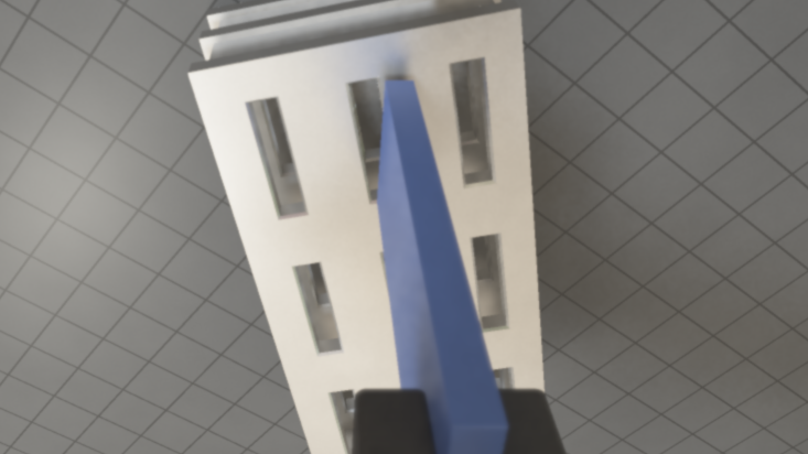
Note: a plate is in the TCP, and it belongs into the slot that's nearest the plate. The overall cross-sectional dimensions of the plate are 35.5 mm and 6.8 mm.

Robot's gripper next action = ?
Turn the plate 12° counterclockwise, as seen from its back end. Shift the plate 4.9 mm left and 1.6 mm to the far side. Then slide it straight in.
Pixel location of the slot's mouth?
(374, 144)
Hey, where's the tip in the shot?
(394, 144)
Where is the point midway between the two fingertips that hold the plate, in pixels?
(444, 423)
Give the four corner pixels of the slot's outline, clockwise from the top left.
(348, 85), (377, 79), (398, 197), (371, 202)
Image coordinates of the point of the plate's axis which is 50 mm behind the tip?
(419, 279)
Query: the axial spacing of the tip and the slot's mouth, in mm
4.6 mm
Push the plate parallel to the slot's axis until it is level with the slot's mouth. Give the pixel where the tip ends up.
(392, 135)
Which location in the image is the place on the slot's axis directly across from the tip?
(375, 153)
